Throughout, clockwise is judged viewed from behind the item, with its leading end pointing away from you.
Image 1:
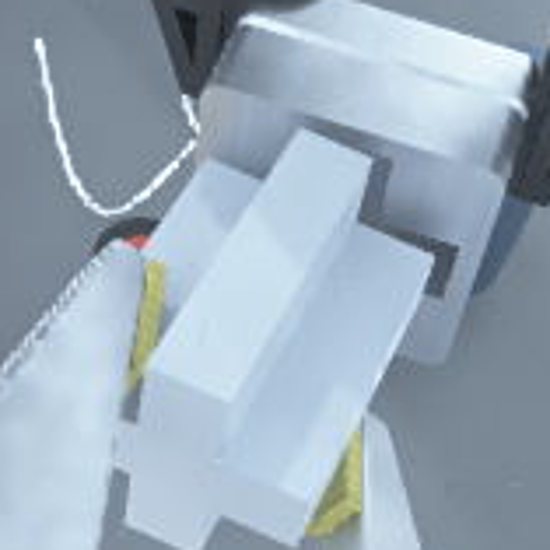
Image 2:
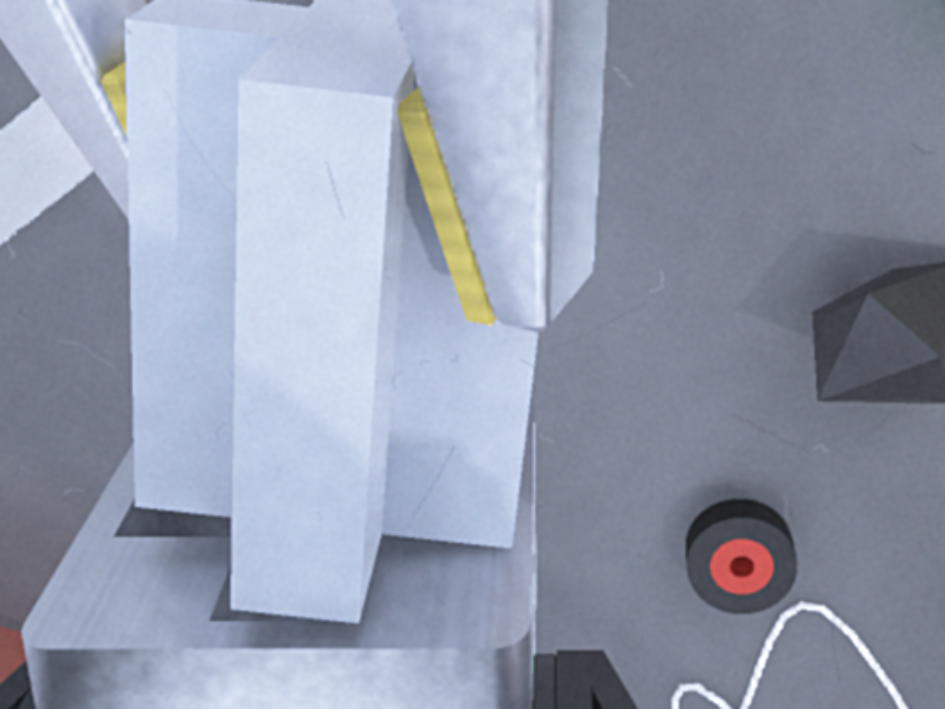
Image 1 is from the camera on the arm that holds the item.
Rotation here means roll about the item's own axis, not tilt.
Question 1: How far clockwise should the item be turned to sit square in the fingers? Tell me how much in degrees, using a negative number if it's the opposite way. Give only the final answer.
32.1

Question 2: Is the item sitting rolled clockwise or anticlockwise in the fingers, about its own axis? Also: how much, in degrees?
anticlockwise, 32.1°
